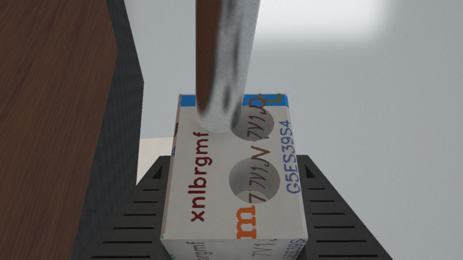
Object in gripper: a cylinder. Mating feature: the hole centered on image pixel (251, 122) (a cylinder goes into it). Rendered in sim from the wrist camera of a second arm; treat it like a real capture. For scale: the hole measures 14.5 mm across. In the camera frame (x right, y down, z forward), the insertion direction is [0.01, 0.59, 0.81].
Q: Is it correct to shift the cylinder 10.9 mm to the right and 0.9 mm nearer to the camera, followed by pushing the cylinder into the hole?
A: Not yet. Swing the cylinder's rear end 6° to the left, pivoting on its leading end. Then make that move, and push it straight in.
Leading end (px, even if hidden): (217,118)
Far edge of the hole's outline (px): (250,105)
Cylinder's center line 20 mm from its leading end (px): (221,72)
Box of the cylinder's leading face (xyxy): [201, 106, 233, 131]
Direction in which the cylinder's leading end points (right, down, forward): [-0.09, 0.61, 0.79]
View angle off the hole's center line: 38°
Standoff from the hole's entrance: 0.7 mm
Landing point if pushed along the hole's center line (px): (217,120)
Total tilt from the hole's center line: 6°
